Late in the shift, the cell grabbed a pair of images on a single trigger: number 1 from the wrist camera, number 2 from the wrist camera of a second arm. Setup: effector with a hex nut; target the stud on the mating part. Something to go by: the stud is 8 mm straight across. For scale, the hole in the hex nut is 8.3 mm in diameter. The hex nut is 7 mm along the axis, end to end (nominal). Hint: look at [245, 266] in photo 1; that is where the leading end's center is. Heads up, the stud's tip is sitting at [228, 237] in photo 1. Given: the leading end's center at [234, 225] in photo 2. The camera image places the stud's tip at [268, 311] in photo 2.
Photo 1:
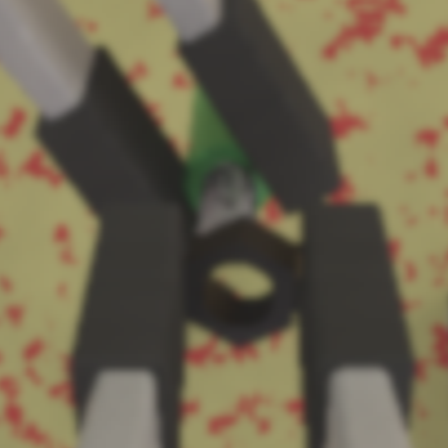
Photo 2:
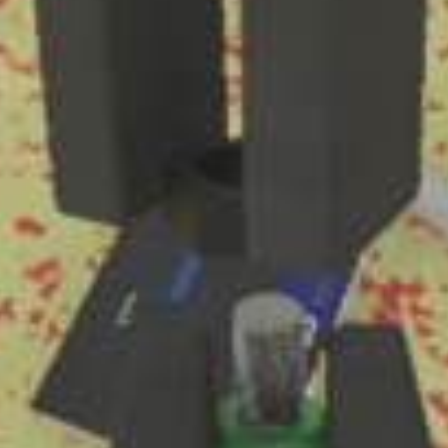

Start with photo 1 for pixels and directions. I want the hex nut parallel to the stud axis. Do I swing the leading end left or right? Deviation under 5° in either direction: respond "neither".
left
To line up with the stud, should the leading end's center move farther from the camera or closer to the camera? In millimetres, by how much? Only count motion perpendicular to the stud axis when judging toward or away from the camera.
2.8 mm farther
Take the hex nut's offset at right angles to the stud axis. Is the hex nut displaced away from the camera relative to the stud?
No
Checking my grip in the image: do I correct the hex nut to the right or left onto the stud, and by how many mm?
Left, 2.1 mm
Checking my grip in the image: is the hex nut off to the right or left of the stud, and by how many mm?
Right, 2.1 mm
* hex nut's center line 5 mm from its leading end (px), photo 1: [240, 288]
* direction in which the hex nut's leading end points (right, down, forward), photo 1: [0.13, -0.43, 0.89]
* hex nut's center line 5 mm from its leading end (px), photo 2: [237, 182]
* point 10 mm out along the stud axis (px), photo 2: [266, 226]
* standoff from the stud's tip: 10.8 mm
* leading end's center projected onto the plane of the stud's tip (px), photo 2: [238, 318]
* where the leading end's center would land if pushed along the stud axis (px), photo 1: [244, 218]
